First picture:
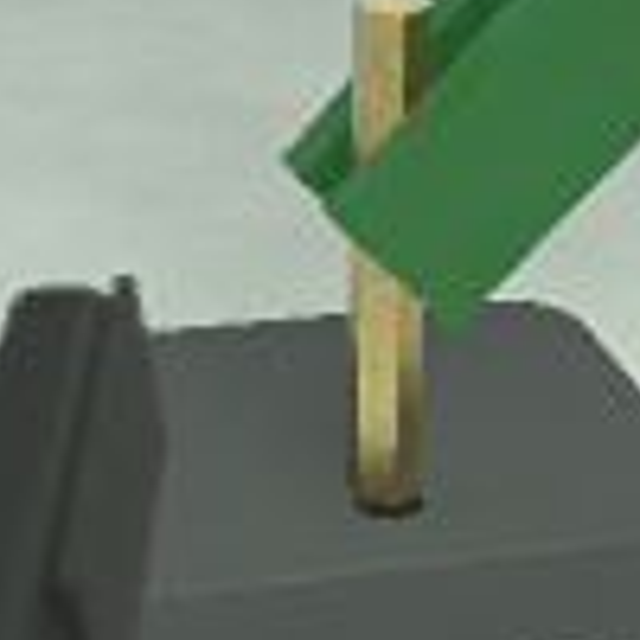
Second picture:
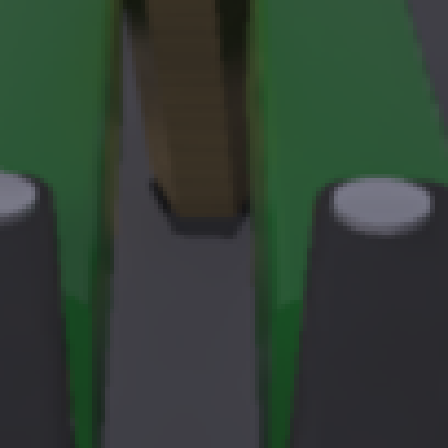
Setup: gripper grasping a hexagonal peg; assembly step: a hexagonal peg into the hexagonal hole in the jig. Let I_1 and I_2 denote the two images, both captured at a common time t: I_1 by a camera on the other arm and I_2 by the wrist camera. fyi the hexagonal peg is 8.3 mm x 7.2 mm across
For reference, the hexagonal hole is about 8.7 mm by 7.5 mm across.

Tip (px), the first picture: x=382, y=487
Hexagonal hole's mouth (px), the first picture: x=389, y=503
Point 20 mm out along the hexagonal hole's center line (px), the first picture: x=390, y=339
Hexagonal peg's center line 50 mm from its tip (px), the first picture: x=390, y=60
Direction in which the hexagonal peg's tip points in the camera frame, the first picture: [-0.03, 0.86, 0.51]
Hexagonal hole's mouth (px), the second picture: x=206, y=188
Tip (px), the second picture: x=206, y=170
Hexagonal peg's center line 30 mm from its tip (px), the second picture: x=190, y=24
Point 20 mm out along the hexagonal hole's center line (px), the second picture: x=209, y=100
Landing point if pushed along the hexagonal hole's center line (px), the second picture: x=206, y=178
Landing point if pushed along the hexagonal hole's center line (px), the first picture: x=382, y=504

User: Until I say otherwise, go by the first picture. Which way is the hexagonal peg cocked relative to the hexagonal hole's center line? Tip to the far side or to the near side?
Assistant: Far side

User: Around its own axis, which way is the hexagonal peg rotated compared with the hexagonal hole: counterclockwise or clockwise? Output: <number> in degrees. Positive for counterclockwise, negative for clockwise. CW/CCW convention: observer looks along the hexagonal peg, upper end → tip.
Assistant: +2.3

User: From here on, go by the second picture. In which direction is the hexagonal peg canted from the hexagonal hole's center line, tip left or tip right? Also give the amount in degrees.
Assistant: Right, 2.6°

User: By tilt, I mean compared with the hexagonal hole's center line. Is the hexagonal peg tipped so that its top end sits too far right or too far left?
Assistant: left
